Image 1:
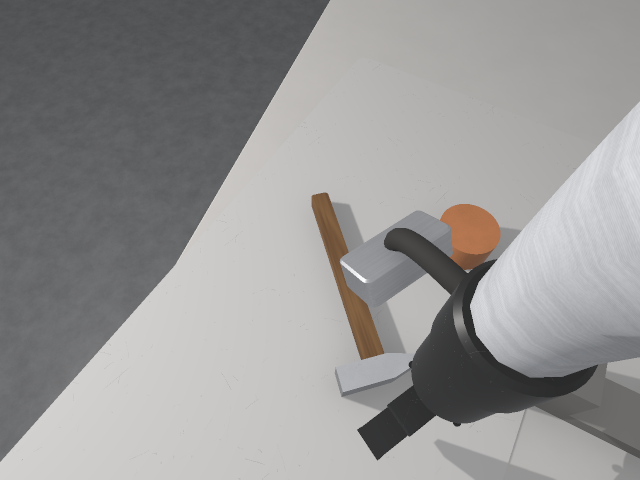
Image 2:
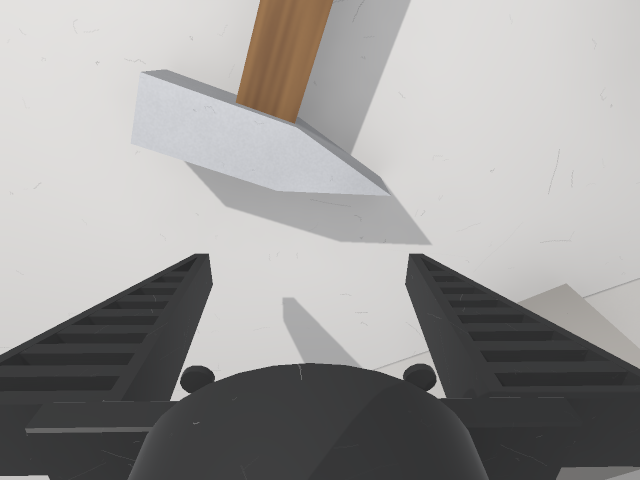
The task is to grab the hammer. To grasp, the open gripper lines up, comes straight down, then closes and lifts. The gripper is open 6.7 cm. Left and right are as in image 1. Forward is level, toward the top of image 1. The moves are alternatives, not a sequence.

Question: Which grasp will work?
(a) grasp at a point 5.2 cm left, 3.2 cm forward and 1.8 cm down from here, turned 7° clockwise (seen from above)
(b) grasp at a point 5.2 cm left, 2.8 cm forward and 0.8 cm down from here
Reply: (a)

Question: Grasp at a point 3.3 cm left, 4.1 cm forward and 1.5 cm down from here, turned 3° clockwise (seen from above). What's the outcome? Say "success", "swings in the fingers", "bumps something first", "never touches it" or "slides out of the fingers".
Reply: bumps something first

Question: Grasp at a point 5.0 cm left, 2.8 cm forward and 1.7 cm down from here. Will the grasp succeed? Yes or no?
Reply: Yes

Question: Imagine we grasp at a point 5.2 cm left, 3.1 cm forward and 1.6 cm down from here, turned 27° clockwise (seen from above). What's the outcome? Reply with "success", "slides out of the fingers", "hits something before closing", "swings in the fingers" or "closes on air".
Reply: hits something before closing

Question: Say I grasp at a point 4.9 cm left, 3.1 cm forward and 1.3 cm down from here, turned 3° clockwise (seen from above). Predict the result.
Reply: It's held firmly, and lifts cleanly.

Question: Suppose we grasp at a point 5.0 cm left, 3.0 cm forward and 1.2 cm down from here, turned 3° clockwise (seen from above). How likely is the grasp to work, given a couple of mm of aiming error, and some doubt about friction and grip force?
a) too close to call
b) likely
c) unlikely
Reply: a

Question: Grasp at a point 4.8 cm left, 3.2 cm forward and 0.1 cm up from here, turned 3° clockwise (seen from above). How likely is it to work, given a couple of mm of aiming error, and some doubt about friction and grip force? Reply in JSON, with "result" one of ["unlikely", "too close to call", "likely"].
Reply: {"result": "unlikely"}

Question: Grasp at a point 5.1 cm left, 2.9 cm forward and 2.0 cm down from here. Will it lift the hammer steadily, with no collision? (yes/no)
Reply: yes

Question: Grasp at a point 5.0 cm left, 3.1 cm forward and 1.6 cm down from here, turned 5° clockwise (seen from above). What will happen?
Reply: It's held firmly, and lifts cleanly.

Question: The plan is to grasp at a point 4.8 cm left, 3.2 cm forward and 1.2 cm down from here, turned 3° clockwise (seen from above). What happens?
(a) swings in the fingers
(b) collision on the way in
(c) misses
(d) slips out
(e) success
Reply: e
